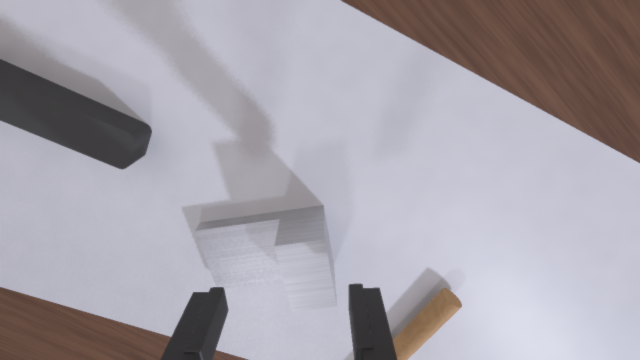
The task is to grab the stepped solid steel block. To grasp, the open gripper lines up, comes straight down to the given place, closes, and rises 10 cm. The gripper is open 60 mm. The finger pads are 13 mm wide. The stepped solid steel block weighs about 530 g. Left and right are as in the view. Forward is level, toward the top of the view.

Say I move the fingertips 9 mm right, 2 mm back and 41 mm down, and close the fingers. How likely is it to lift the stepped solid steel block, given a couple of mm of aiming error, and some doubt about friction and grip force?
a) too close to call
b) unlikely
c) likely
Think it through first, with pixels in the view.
Open fingertips: (260, 250) and (357, 247)
Their height above the table: 12 mm
Way in: clear.
The fingers overlap it by 24 mm from their tips.
Width at the pads: 28 mm
Once gripped, the pads press on it about 5° from head-on.
Weight: about 530 g
Center of mass: (286, 254), 13 mm horizontally from the middle of where it's gripped
The pads can hold that.
Answer: c

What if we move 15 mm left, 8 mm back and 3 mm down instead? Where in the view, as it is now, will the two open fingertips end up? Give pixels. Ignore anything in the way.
(200, 306) and (317, 303)

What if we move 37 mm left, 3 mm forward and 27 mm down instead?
(174, 258) and (279, 255)
